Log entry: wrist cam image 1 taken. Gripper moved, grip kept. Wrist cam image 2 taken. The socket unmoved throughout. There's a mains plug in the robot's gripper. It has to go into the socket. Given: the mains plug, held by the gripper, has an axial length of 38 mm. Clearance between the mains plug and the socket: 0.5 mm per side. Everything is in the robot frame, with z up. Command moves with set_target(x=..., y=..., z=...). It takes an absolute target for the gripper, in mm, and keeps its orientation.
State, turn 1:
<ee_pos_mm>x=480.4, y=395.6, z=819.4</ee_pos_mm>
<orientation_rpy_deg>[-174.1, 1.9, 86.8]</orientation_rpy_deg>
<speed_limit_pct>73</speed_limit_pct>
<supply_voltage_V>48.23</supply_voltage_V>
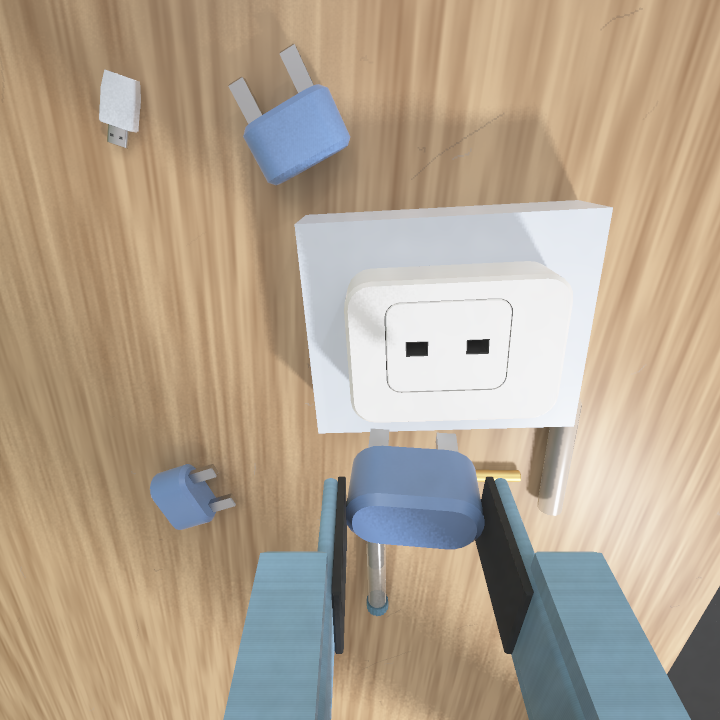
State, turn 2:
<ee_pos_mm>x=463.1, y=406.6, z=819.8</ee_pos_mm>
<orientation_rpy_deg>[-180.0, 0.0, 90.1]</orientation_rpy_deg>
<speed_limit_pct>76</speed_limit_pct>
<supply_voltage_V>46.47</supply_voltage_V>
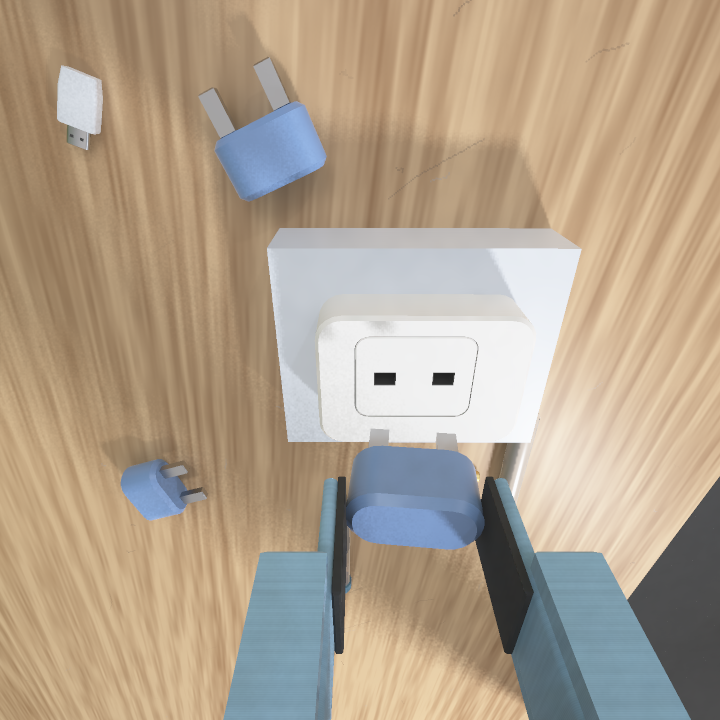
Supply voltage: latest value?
46.47 V
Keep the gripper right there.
set_target(x=463.1, y=406.6, z=819.8)
